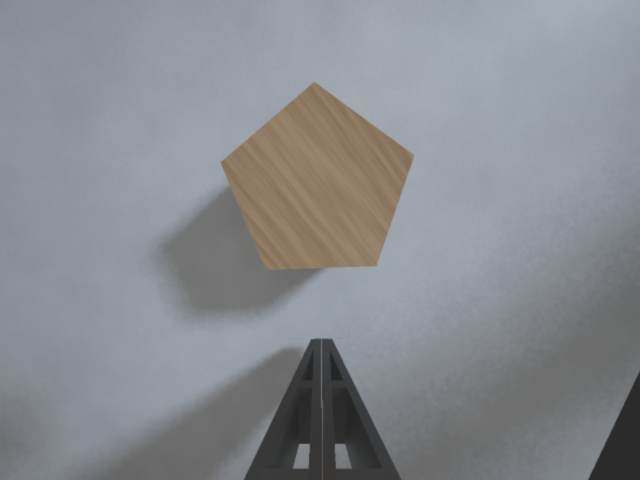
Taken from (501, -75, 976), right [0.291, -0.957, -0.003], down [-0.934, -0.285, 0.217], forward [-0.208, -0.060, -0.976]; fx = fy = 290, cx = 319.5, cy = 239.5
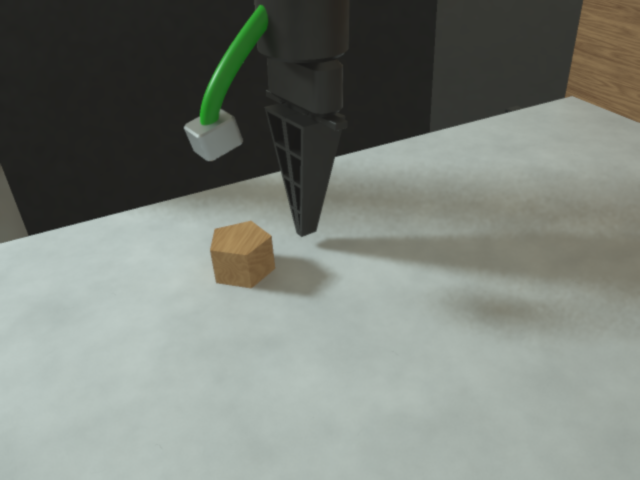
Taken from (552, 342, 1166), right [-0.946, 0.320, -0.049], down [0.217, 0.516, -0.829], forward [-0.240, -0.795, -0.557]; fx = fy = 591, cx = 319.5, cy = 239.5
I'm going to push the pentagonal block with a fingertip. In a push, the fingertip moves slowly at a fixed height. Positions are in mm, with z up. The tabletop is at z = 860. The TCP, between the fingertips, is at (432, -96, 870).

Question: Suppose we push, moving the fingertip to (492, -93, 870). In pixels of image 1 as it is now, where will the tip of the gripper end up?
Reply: (359, 214)

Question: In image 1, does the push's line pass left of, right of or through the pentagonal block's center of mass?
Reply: Right of it

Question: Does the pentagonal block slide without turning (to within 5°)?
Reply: No
